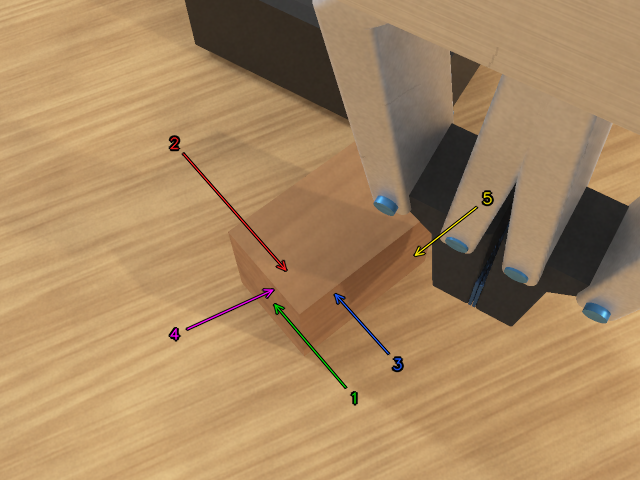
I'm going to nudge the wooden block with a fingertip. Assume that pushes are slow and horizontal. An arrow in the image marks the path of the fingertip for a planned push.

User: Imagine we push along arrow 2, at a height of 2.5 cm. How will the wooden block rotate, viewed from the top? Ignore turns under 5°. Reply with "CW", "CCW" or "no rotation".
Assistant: CCW
